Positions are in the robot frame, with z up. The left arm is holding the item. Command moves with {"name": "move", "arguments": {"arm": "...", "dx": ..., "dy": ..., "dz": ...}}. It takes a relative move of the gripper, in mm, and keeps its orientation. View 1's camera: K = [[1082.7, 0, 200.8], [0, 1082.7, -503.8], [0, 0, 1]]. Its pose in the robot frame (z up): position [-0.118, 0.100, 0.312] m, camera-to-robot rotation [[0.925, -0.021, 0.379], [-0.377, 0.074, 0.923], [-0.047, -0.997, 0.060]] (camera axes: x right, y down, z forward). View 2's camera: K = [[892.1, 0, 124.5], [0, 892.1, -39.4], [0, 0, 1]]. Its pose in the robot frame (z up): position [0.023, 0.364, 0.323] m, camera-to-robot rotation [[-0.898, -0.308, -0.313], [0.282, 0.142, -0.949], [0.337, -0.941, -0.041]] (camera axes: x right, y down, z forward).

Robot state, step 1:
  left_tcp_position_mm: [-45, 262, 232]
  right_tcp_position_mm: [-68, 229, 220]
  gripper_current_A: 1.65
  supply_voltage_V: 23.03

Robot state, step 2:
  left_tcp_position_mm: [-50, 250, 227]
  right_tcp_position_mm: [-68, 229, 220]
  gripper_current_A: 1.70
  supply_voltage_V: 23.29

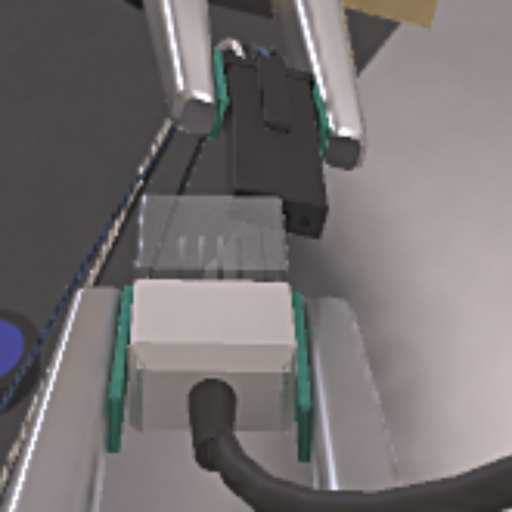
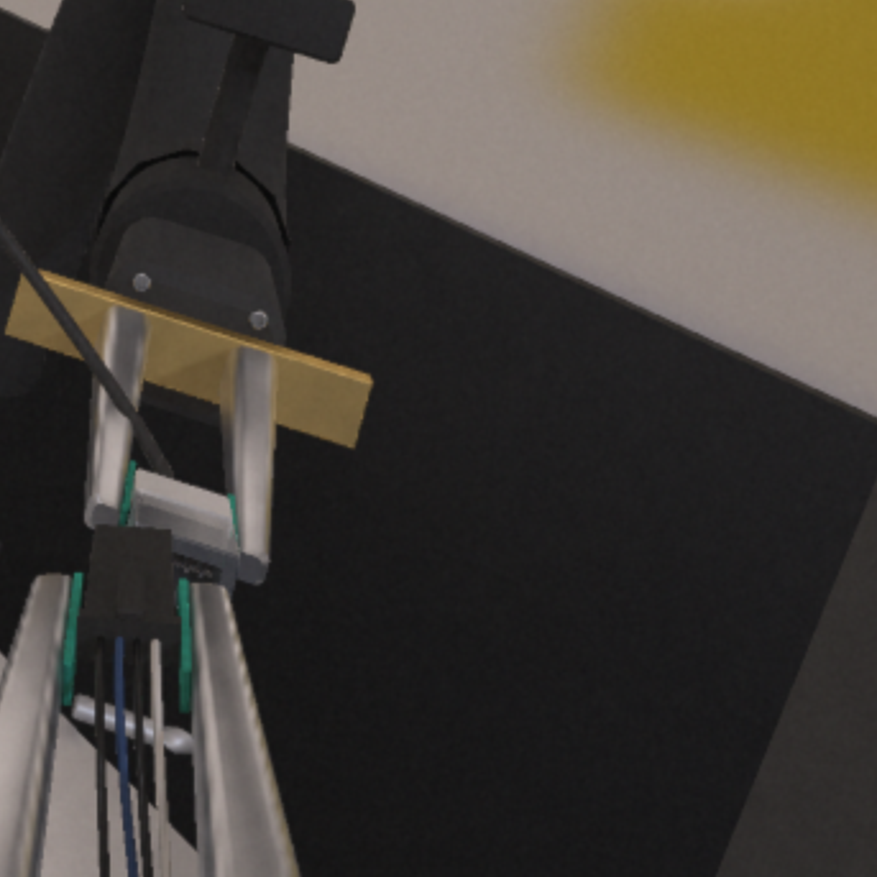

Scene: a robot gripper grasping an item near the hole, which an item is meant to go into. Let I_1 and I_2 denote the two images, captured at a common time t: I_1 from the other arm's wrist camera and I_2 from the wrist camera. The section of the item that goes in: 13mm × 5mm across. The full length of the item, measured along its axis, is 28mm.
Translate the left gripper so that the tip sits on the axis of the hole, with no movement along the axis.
{"name": "move", "arguments": {"arm": "left", "dx": -8, "dy": 4, "dz": -2}}
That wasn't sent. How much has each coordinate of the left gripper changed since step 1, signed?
[-5, -12, -5]
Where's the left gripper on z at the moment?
227
